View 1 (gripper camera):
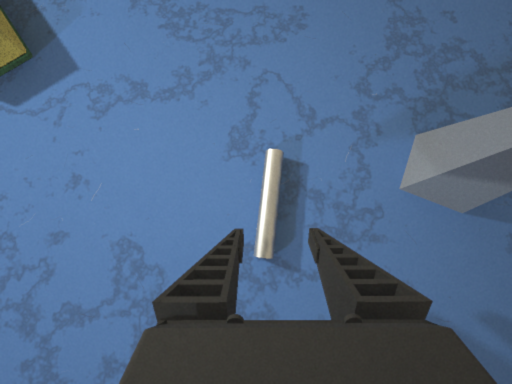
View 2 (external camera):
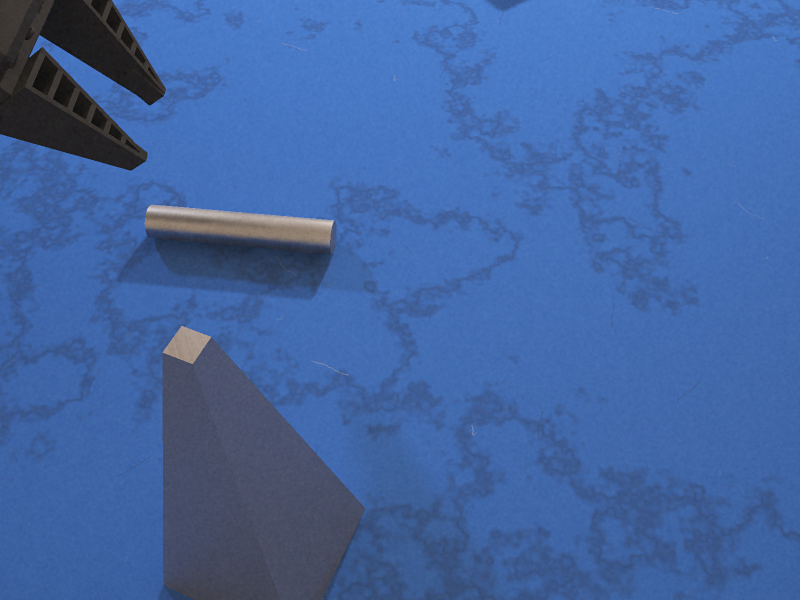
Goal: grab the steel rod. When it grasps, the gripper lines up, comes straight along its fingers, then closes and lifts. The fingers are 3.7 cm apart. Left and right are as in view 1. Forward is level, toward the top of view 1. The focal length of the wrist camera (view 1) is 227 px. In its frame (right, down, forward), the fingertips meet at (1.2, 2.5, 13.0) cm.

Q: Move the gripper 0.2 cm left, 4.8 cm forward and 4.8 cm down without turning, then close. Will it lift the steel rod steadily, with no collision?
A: No

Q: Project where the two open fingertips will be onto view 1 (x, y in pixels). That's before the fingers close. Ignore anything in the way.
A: (245, 176) and (290, 176)
